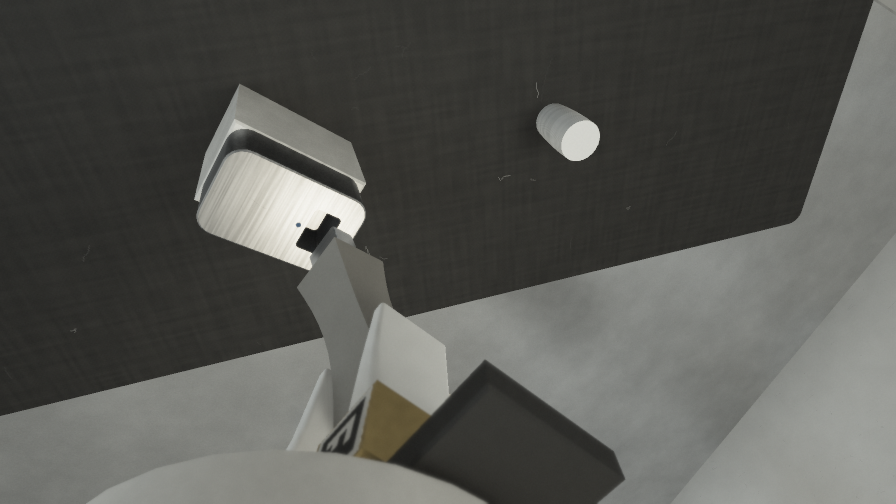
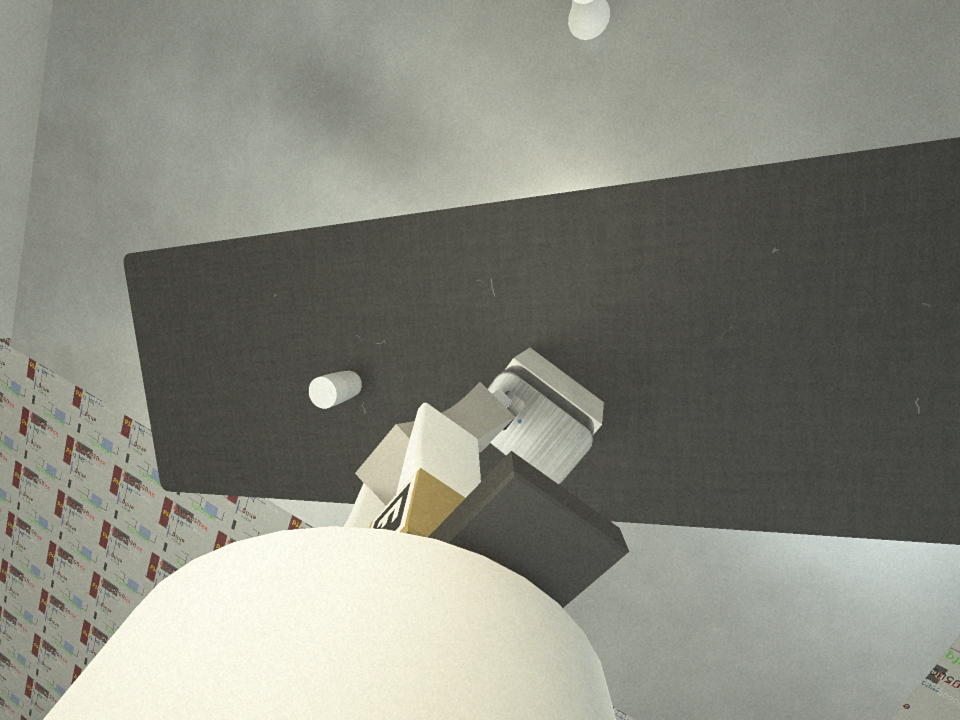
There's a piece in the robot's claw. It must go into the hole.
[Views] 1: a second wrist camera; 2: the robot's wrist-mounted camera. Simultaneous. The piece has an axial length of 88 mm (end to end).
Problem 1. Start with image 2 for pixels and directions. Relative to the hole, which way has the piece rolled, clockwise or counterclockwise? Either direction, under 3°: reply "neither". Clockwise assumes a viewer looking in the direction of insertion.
clockwise
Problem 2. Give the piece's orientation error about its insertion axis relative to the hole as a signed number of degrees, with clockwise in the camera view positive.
6°
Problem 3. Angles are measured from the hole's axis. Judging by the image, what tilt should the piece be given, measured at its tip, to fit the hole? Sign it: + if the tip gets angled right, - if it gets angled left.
-5°
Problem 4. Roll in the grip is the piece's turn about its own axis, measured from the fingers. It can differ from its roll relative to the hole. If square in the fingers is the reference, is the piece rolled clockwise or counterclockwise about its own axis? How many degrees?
clockwise, 1°
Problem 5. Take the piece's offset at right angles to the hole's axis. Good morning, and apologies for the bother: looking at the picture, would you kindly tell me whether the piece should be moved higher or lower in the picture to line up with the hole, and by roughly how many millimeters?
Lower, by 3 mm
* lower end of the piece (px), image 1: (330, 245)
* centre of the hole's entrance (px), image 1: (318, 232)
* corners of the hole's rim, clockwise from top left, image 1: (316, 208), (342, 219), (320, 256), (294, 246)
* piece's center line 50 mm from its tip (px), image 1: (359, 324)
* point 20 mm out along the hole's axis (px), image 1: (322, 260)
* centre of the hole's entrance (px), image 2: (506, 410)
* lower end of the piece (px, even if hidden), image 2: (496, 406)
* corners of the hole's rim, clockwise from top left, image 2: (507, 389), (526, 403), (504, 431), (486, 417)
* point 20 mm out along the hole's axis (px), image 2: (496, 421)
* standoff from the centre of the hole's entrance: 5 mm
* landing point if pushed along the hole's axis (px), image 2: (498, 403)
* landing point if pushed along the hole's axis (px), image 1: (328, 239)
